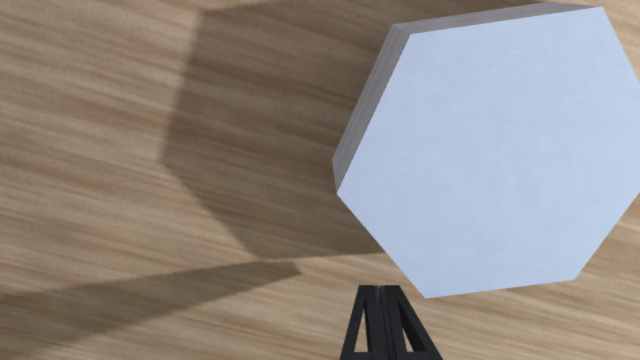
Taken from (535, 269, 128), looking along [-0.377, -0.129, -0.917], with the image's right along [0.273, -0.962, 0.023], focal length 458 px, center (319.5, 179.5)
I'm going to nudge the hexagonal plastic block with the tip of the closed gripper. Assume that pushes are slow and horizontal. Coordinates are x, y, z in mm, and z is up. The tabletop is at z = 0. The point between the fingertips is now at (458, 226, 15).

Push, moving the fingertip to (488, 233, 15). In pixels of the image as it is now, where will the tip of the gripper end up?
(390, 196)

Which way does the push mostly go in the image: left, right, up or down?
up

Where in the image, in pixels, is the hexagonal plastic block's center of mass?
(484, 154)

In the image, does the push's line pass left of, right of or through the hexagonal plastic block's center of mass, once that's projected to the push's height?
Left of it

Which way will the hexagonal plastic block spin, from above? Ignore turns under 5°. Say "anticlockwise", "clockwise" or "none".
clockwise
